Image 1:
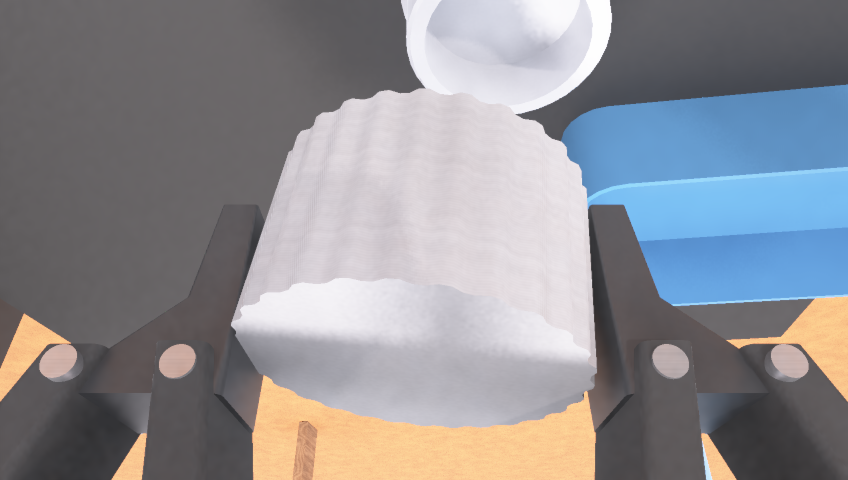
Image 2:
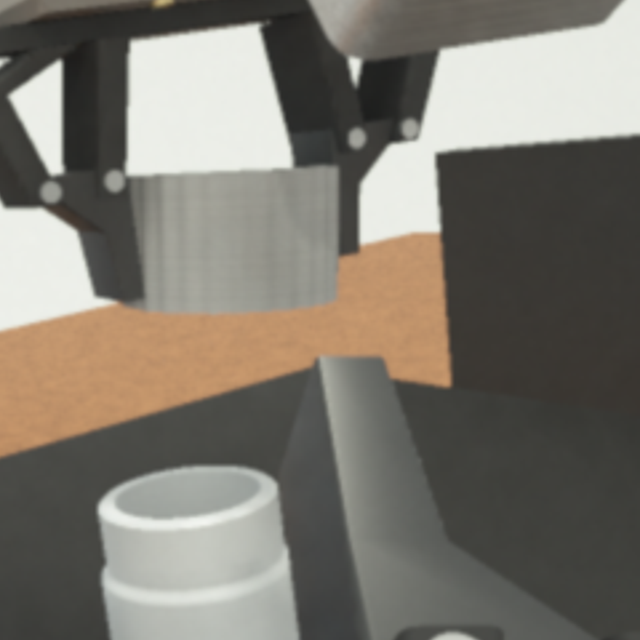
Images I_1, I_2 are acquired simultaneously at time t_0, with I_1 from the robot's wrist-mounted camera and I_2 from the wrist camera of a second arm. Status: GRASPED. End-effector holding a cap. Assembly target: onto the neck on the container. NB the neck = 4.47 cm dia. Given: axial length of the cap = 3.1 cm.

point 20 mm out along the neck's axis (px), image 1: [515, 107]
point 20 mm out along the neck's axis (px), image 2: [176, 416]
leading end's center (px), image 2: [228, 300]
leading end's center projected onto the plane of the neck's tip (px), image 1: [431, 37]
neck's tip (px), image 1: [507, 44]
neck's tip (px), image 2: [186, 493]

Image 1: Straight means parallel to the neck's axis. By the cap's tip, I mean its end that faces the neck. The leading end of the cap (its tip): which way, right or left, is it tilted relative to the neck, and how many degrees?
Right, 6°
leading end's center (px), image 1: [432, 204]

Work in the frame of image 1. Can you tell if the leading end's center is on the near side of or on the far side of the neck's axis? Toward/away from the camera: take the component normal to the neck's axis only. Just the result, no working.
near side

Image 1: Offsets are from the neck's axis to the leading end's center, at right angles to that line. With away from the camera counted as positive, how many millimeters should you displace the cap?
3.6 mm

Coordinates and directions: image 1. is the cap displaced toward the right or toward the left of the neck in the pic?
toward the left

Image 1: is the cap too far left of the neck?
yes
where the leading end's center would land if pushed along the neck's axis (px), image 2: [249, 478]

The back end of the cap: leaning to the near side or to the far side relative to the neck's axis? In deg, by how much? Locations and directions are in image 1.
1° to the near side
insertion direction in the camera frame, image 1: [0.00, -0.83, 0.56]
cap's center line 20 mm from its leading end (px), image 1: [419, 306]
